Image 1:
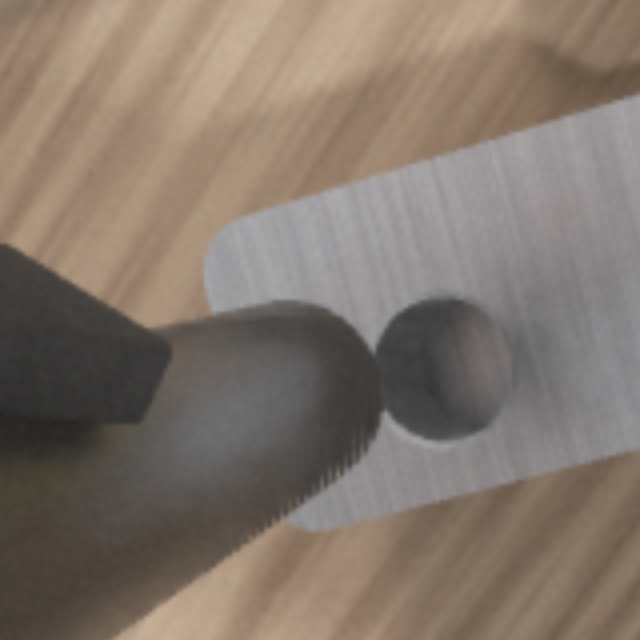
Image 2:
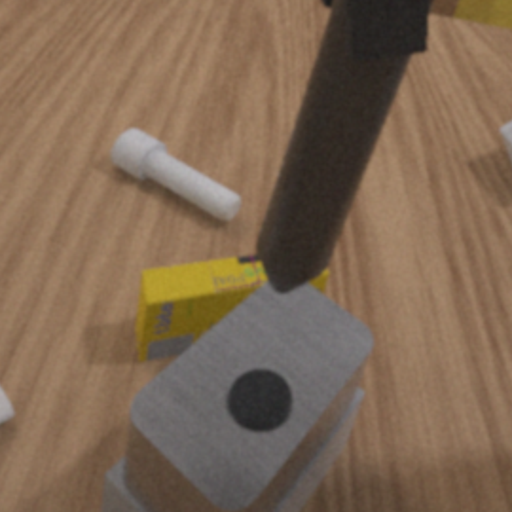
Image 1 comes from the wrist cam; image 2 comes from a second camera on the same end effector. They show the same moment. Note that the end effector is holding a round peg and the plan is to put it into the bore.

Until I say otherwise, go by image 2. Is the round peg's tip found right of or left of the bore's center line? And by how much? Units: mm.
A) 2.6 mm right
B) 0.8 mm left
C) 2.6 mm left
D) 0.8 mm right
C
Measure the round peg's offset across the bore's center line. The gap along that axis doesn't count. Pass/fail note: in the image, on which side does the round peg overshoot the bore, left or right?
Left
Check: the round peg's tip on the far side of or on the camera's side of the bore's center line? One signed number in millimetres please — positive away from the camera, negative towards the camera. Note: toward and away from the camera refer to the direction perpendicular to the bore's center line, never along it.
-1.6
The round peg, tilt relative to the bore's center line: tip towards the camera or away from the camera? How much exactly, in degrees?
0°
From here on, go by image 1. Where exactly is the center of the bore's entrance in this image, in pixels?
(440, 370)
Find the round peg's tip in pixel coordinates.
(318, 383)
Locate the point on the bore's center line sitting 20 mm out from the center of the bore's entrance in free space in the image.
(409, 376)
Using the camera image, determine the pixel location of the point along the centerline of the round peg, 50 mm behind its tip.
(182, 444)
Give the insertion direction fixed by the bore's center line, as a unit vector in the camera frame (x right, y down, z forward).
[0.19, -0.13, 0.97]
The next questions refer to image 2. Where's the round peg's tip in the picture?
(282, 281)
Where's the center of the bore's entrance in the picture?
(261, 396)
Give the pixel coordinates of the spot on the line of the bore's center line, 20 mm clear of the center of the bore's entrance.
(271, 356)
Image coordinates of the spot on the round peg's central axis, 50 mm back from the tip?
(330, 146)
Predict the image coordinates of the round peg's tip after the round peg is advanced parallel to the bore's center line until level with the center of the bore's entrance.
(252, 399)
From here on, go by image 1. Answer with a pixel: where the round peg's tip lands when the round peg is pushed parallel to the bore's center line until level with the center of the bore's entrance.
(421, 365)
